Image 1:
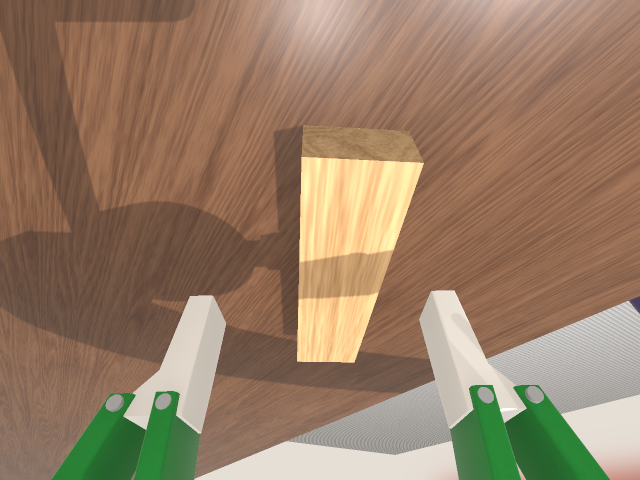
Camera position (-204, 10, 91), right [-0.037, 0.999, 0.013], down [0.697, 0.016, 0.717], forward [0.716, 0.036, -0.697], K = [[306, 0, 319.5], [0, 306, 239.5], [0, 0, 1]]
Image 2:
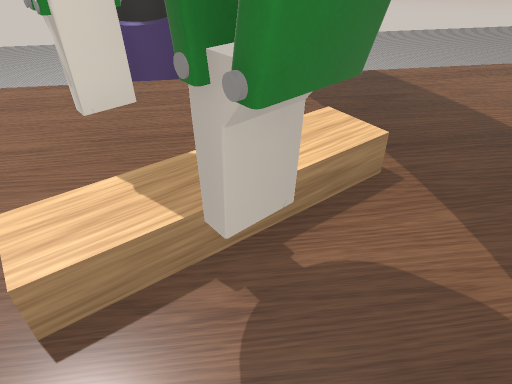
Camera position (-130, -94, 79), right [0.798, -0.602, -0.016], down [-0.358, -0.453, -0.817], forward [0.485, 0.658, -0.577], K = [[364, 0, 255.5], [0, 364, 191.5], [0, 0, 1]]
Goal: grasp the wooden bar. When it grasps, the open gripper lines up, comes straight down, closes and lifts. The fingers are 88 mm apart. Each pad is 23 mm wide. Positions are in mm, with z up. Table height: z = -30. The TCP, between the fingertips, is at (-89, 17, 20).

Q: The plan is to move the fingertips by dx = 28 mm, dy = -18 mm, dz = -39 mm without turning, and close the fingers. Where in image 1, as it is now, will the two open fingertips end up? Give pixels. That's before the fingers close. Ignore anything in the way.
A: (213, 276) and (363, 273)

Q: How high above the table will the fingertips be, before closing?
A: 11 mm

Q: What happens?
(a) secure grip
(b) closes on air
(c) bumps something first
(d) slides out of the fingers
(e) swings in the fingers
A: c
